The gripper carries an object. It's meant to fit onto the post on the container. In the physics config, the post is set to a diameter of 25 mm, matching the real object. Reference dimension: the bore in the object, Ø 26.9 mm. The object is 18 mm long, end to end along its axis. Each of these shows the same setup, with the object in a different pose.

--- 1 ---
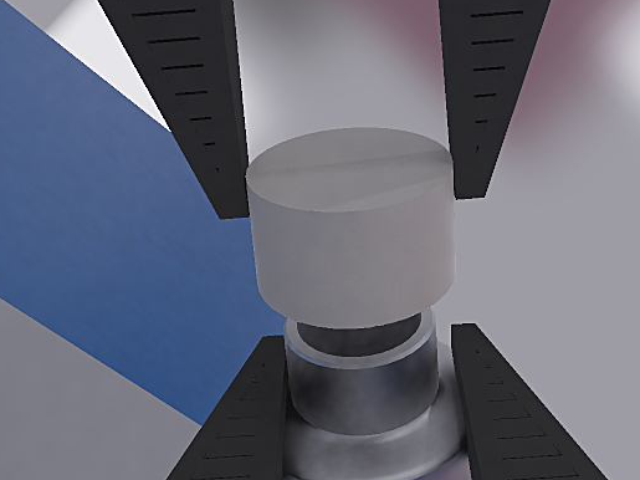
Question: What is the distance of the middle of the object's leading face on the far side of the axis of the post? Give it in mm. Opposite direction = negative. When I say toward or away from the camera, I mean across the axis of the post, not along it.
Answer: -5.5
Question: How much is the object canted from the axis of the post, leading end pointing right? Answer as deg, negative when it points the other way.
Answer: -1
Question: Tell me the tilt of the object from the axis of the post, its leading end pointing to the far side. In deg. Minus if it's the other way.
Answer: 0
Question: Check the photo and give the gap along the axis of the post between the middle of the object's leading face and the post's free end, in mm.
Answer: 11.8 mm

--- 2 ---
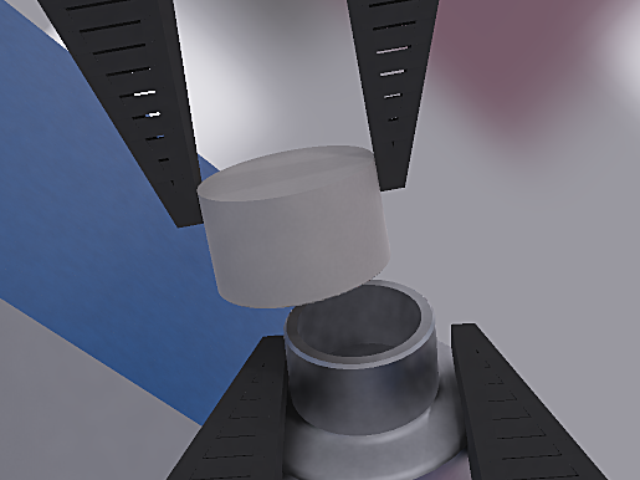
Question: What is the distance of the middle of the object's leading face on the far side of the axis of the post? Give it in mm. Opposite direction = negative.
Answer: 10.8
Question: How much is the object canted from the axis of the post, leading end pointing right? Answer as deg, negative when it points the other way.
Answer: 5
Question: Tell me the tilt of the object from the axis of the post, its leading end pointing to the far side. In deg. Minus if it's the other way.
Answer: -9
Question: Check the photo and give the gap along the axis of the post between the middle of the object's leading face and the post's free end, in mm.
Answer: 3.9 mm

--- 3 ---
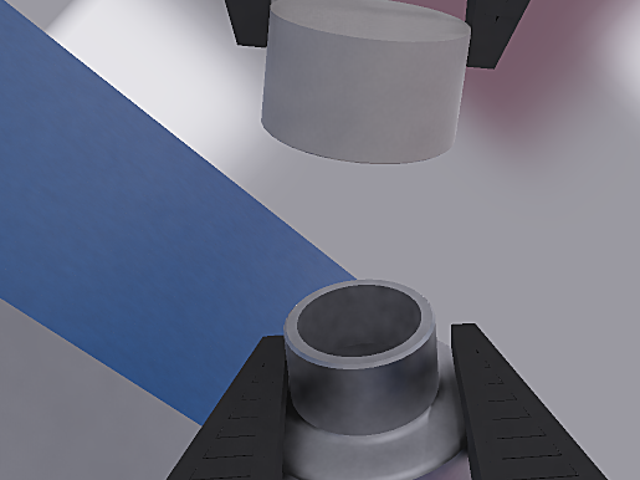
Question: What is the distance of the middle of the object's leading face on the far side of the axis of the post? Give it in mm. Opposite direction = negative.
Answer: 3.7
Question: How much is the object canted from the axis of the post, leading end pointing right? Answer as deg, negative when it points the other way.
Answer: -11
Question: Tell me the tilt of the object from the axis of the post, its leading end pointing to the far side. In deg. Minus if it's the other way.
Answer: -1
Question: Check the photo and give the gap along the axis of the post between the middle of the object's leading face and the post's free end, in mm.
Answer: 31.8 mm

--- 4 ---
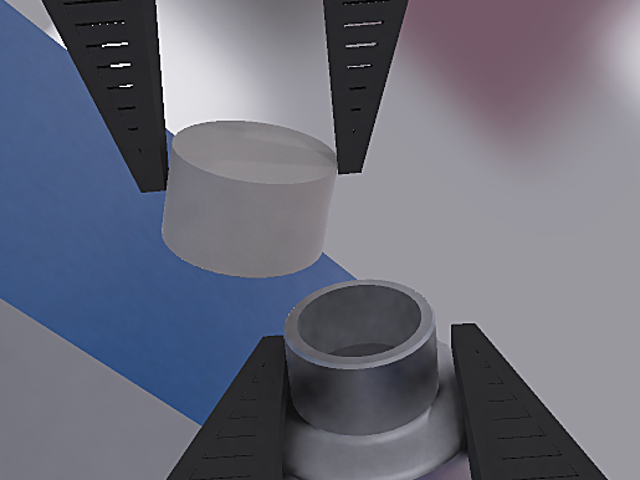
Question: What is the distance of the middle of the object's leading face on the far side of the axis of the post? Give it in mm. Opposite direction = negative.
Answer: 26.2
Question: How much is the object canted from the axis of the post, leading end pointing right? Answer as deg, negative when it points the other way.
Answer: -14
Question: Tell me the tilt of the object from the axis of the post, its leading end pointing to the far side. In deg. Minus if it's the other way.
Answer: 0
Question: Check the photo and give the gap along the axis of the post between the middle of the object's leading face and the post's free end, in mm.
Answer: 3.8 mm

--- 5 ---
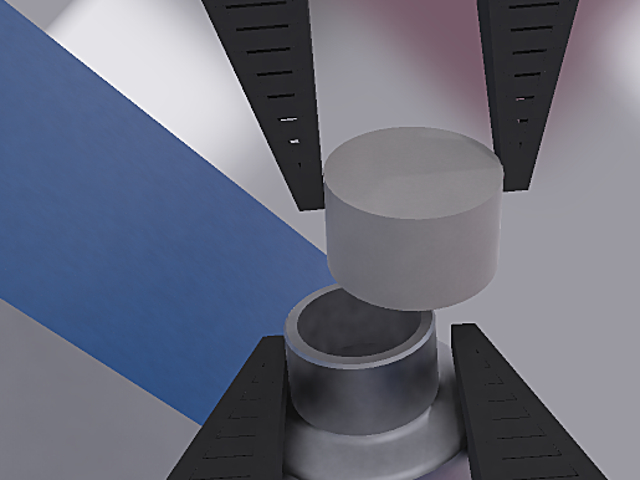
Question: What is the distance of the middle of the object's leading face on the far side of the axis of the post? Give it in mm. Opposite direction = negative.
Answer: 13.1
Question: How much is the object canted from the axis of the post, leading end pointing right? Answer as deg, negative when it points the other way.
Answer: -3
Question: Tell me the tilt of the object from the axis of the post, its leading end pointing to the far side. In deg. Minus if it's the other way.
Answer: 7
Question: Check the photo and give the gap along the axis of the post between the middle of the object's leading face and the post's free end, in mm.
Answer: 3.3 mm

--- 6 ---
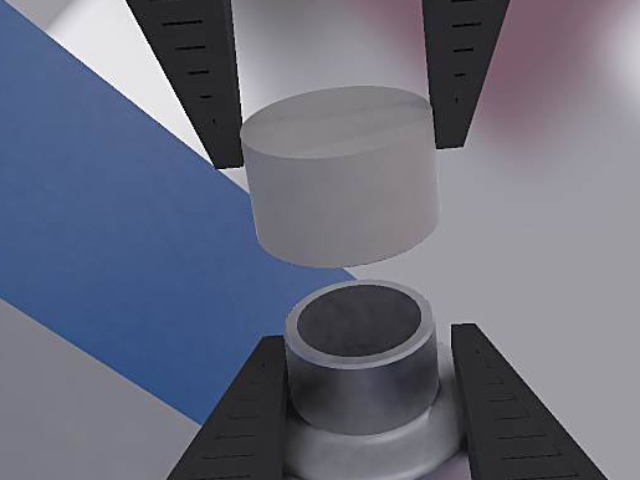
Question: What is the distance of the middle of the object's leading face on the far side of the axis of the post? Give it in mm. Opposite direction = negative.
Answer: 5.1
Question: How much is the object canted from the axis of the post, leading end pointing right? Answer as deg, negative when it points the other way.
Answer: 2
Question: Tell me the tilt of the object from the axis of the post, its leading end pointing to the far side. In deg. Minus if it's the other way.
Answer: 0
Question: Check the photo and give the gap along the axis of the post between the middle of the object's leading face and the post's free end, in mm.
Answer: 15.4 mm

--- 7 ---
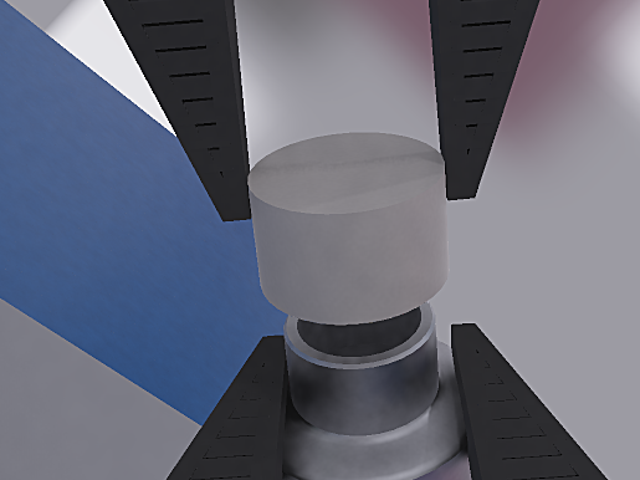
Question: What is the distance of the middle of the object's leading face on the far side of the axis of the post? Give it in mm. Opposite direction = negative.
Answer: 0.0
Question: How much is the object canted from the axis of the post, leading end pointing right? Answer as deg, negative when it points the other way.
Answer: 0
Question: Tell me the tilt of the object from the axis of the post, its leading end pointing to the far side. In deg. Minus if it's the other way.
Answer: 0
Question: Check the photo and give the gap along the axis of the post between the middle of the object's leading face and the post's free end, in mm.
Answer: 8.8 mm

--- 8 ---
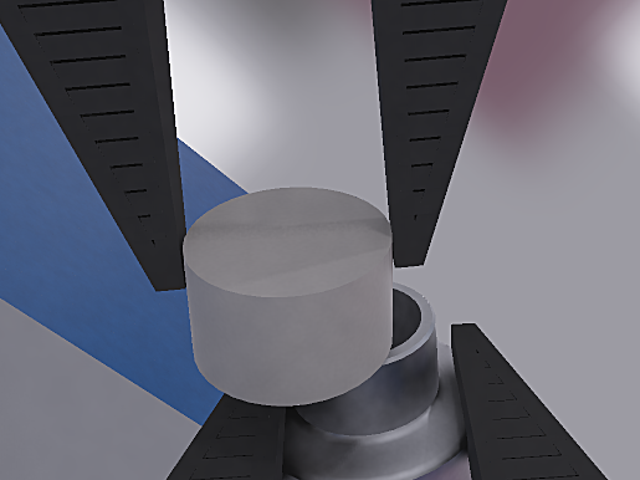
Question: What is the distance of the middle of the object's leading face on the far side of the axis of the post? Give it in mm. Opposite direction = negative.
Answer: -7.1
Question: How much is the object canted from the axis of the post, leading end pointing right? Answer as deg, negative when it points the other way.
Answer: -3
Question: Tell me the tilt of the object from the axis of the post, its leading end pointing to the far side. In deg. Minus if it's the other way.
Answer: 3
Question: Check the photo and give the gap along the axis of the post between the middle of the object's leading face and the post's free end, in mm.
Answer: 2.8 mm
